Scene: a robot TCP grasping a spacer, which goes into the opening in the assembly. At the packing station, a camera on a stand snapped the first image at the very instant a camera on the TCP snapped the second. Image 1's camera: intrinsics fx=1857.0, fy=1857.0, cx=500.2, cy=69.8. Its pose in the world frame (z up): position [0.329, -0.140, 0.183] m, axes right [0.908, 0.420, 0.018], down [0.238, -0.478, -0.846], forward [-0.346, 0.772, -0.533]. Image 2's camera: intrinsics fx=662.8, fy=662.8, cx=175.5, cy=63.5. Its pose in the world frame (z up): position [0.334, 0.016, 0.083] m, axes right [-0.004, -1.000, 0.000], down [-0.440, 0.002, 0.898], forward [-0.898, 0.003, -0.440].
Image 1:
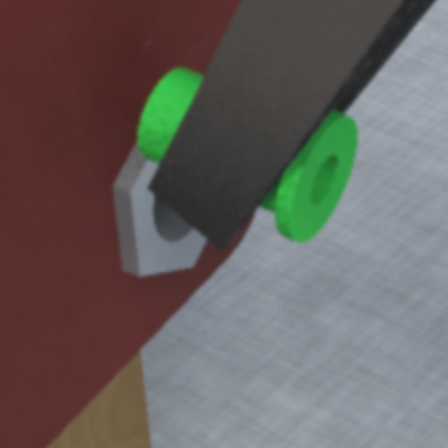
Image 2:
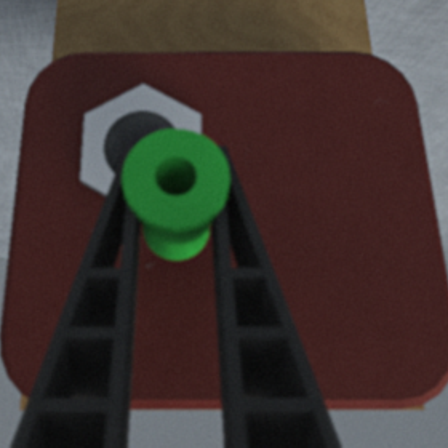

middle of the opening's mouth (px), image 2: [141, 146]
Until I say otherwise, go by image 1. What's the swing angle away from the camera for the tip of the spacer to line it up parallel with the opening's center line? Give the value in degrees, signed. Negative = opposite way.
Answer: 5
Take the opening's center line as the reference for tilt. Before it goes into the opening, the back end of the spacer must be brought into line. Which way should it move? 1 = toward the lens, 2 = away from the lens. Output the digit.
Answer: 1
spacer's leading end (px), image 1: [166, 113]
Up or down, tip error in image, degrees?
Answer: Up 6°
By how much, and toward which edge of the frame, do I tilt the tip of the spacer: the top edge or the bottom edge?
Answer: 6° toward the bottom edge
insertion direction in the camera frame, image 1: [-0.91, -0.24, 0.35]
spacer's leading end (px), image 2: [175, 226]
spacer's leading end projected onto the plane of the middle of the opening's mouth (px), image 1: [146, 108]
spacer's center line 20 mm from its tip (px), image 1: [307, 172]
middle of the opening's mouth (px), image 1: [185, 186]
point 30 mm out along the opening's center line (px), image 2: [132, 82]
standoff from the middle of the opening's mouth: 0.0029 m
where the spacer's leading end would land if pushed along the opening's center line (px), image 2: [176, 230]
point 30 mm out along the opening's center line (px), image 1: [389, 248]
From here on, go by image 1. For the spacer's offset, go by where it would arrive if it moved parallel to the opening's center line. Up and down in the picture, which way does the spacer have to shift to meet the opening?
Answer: Down
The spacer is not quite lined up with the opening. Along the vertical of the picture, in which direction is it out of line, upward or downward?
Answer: Upward
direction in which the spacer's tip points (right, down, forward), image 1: [-0.90, -0.35, 0.28]
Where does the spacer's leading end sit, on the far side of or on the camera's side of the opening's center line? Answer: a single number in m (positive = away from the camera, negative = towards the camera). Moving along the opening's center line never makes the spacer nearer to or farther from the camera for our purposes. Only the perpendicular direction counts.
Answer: -0.0155
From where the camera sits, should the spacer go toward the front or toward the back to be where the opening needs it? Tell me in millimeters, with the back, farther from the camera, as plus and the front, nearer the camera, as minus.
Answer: +15.5 mm
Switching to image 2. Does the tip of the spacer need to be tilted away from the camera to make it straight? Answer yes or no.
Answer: yes
